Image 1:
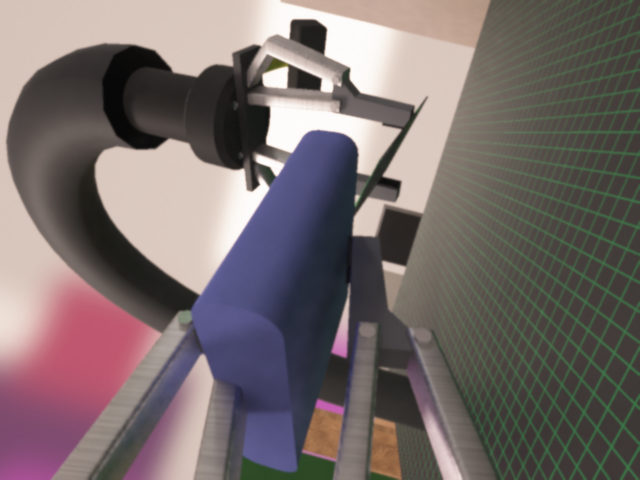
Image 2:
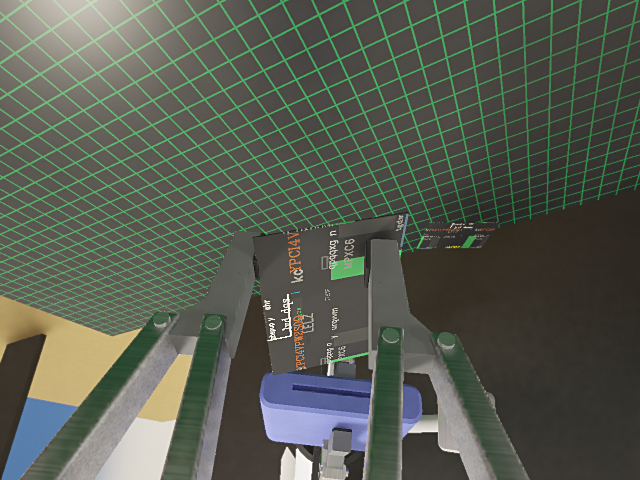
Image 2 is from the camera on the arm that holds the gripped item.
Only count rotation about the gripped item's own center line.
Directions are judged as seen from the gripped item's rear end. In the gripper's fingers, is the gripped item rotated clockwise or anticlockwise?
Anticlockwise

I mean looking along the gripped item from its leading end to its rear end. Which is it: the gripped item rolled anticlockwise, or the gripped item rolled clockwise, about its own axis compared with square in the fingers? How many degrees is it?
19 degrees clockwise

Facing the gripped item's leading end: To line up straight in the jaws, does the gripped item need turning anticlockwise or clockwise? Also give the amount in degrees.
19 degrees anticlockwise
